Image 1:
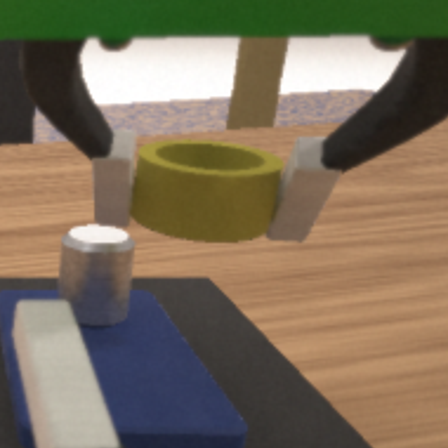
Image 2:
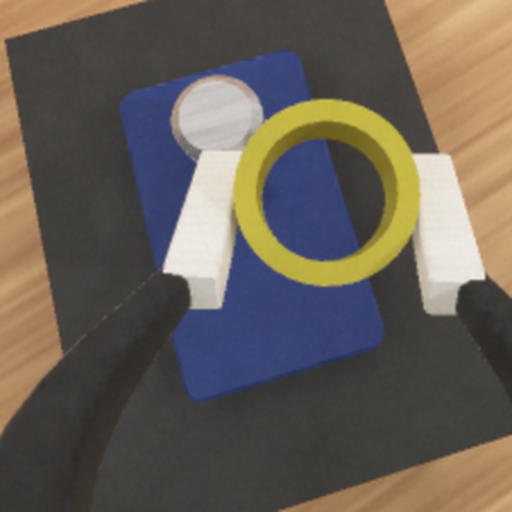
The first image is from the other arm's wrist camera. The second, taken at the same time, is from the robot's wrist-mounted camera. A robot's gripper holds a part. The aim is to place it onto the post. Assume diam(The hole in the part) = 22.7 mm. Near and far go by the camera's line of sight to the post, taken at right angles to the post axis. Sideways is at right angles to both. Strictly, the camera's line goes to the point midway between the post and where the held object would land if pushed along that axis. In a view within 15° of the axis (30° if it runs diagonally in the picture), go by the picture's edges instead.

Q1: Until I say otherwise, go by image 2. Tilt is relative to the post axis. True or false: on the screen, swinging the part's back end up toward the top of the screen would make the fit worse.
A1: False
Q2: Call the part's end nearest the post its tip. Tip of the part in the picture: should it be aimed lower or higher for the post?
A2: lower
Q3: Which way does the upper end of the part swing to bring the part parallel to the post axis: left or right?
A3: Left
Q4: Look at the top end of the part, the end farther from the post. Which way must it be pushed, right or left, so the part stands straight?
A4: Left
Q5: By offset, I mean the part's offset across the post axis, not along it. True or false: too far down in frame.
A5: True
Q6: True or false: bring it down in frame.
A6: False
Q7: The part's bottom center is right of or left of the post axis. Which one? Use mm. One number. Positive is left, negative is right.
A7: -22.9
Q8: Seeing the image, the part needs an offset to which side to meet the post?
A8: The left
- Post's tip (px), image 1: [98, 234]
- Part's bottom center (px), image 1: [196, 219]
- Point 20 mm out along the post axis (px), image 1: [105, 162]
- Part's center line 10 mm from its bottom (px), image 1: [204, 177]
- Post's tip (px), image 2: [215, 115]
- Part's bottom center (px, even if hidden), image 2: [323, 198]
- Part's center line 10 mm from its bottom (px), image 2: [326, 193]
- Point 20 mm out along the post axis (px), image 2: [195, 84]
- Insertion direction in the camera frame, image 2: [0.01, 0.24, 0.97]
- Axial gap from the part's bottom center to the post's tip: 11.8 mm
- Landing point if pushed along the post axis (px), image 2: [323, 207]
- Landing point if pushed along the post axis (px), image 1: [190, 266]
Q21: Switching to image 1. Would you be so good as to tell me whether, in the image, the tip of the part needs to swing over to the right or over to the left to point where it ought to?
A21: It needs to swing 2° over to the right.
